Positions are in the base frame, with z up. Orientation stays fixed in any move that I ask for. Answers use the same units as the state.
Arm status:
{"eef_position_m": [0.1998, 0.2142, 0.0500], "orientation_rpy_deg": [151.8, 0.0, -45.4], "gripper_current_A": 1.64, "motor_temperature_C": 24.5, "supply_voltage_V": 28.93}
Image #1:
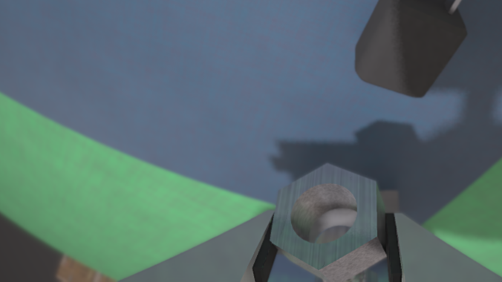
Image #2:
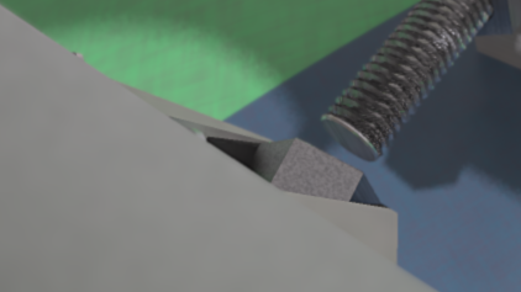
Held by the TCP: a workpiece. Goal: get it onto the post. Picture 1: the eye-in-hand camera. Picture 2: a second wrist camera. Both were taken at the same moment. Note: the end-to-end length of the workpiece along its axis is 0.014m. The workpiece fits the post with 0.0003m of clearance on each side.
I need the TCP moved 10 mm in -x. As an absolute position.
[0.1898, 0.2142, 0.0500]
